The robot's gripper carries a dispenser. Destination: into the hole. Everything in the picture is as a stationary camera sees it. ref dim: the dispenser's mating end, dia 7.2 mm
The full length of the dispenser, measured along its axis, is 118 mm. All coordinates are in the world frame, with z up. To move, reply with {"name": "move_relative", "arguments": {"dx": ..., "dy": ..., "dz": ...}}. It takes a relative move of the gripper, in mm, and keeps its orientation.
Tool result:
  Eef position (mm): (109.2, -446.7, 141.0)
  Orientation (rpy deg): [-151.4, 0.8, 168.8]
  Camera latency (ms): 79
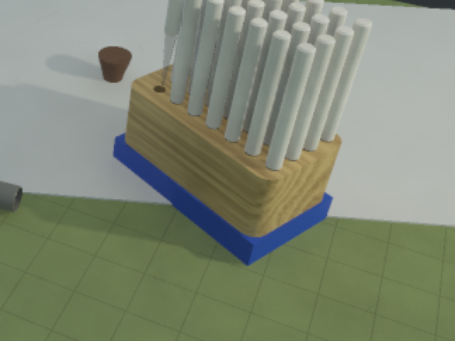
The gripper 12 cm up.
{"name": "move_relative", "arguments": {"dx": 0.0, "dy": 0.0, "dz": 120.0}}
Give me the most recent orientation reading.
[-151.4, 0.8, 168.8]
